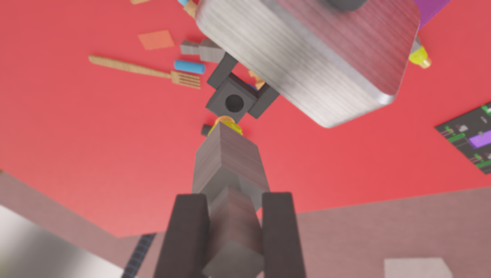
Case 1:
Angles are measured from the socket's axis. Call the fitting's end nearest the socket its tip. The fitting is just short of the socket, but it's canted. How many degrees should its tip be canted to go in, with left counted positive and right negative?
-8°

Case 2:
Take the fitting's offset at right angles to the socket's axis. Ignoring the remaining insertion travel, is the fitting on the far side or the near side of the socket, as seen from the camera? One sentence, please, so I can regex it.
It is on the far side.

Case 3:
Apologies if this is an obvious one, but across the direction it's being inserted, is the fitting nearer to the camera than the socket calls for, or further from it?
further

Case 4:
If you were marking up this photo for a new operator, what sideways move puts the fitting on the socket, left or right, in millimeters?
Right, 1.8 mm

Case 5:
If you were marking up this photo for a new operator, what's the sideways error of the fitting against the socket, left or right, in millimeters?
Left, 1.8 mm

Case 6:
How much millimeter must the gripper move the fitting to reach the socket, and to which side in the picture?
1.8 mm to the right
